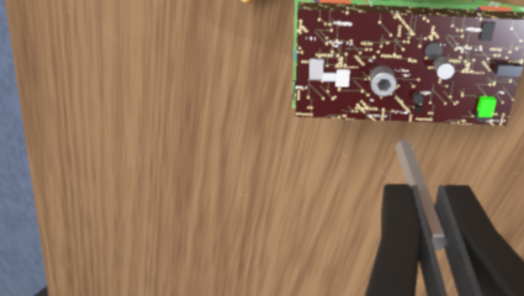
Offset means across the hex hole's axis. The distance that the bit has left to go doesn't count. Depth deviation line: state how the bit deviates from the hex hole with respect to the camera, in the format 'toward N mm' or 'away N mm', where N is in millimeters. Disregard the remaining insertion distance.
toward 3.1 mm
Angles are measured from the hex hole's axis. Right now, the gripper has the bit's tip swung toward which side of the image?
Left
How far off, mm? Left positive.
-1.2 mm
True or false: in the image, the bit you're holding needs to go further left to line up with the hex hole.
True
